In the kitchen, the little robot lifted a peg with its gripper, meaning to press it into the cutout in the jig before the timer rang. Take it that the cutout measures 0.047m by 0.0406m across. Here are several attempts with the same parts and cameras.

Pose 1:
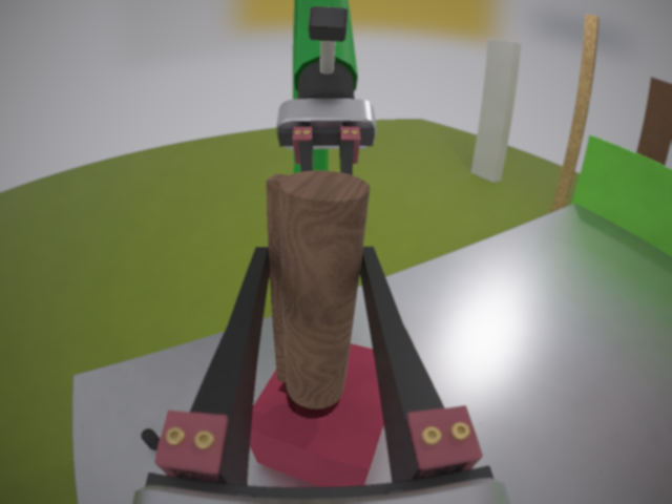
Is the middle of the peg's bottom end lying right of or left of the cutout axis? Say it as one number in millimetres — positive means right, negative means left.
+2.2
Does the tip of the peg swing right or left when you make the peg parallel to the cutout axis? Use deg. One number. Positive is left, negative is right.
-2.6
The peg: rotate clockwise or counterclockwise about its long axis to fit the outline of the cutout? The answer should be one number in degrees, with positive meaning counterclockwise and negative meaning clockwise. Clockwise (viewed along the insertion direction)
-4.2
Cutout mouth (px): (312, 395)
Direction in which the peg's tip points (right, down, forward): [-0.07, 0.86, 0.51]
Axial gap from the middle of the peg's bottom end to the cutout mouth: 21.7 mm

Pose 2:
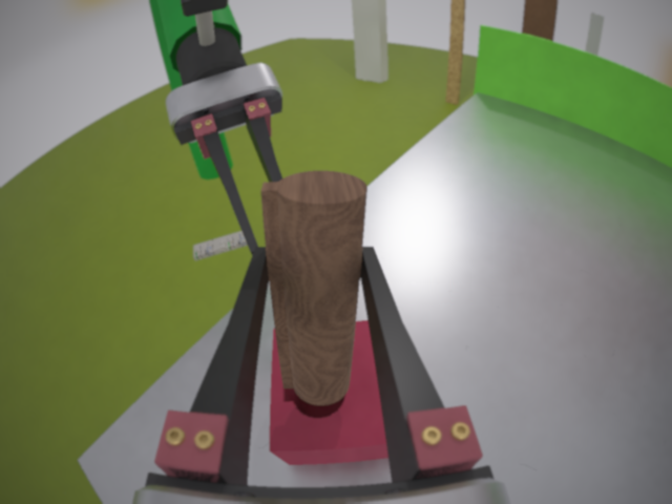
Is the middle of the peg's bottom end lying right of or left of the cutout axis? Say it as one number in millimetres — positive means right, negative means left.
+4.6
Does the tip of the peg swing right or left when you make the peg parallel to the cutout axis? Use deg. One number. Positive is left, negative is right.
-9.7
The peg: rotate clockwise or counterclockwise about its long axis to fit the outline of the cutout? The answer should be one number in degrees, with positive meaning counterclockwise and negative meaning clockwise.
-1.7
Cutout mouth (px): (318, 392)
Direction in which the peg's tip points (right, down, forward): [-0.03, 0.84, 0.54]
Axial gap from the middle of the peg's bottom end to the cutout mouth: 21.8 mm

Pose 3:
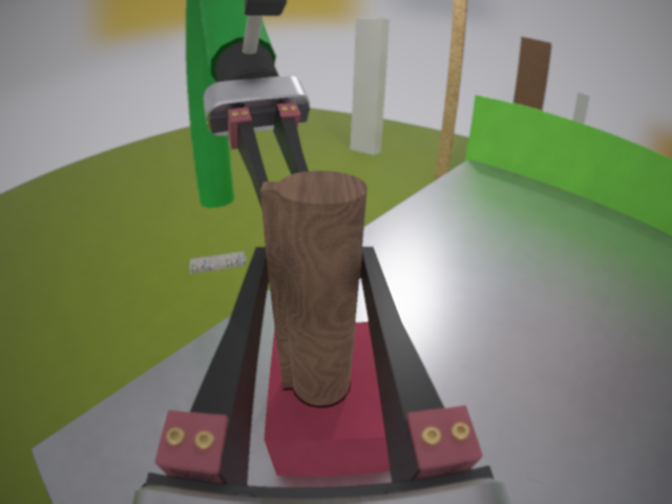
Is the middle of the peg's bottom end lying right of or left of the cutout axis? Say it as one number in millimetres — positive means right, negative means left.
0.0
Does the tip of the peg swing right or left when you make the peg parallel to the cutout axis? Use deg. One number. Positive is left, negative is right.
0.0
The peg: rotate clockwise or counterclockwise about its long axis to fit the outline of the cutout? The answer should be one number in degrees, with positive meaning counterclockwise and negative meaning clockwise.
0.0
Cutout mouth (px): (321, 383)
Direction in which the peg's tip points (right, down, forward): [-0.03, 0.84, 0.54]
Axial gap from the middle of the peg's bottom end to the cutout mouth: 2.4 mm

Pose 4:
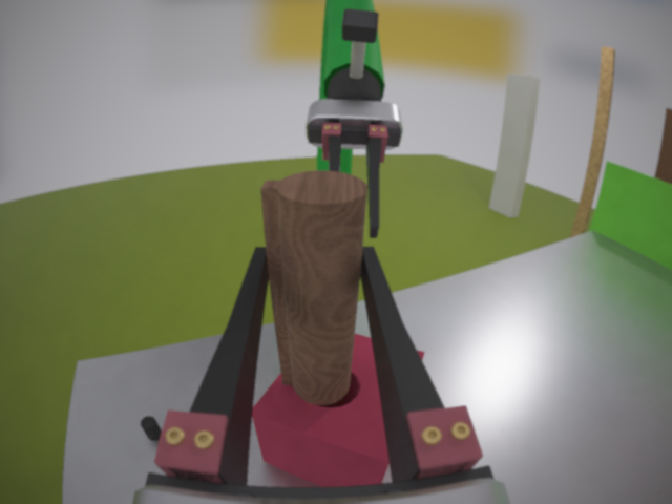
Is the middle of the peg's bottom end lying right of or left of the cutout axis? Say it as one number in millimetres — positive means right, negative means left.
-6.6
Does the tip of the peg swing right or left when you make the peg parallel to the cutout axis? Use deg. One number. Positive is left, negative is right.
+0.6
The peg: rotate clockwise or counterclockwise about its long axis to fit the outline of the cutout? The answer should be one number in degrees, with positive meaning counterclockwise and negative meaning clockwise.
-22.0
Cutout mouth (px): (330, 384)
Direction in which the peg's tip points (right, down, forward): [-0.03, 0.84, 0.54]
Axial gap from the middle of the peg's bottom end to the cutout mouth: 2.6 mm

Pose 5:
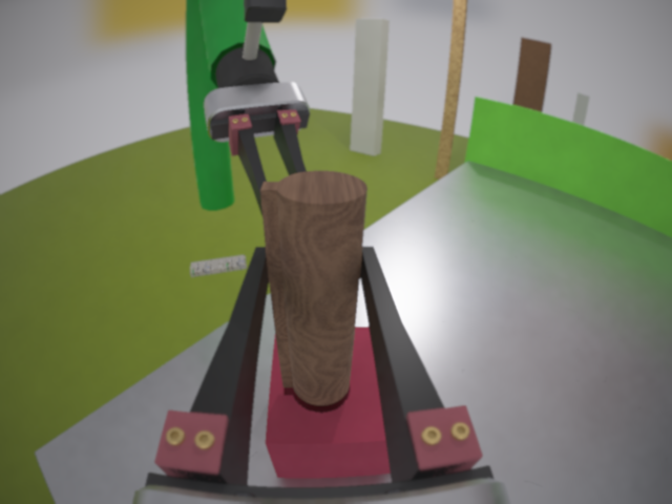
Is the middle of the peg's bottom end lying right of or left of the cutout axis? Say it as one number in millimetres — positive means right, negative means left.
0.0
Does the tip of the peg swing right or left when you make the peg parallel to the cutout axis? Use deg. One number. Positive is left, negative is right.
0.0
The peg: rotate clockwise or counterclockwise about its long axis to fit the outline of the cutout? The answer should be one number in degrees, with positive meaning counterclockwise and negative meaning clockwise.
0.0
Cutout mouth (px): (321, 387)
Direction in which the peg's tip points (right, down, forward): [-0.03, 0.84, 0.54]
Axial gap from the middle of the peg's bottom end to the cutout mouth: 8.4 mm

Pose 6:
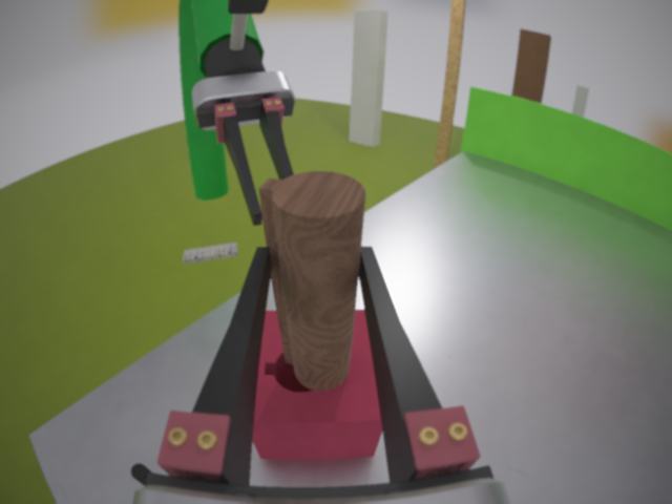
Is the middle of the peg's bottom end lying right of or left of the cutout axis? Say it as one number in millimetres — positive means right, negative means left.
+15.1
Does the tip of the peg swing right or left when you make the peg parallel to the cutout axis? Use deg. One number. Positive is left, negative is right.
+0.9
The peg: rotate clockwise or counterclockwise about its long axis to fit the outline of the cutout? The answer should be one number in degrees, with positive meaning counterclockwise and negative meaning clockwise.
+20.3
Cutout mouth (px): (301, 368)
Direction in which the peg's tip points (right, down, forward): [-0.02, 0.77, 0.64]
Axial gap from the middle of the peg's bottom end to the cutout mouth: 2.2 mm

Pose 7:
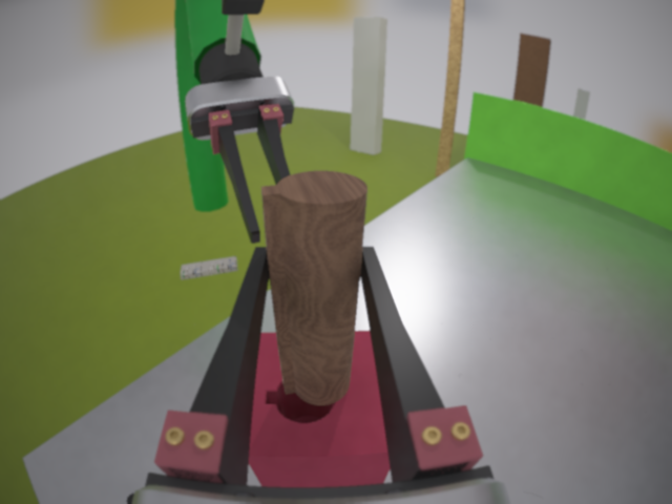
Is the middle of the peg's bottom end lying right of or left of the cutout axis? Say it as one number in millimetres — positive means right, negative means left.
+12.0
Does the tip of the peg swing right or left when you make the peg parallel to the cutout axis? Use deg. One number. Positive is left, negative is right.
-0.9
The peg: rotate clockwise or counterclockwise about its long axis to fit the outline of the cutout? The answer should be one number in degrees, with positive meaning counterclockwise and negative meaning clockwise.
-12.6
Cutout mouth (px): (304, 396)
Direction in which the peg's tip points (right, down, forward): [-0.03, 0.84, 0.54]
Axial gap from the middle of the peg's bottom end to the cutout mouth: 0.8 mm
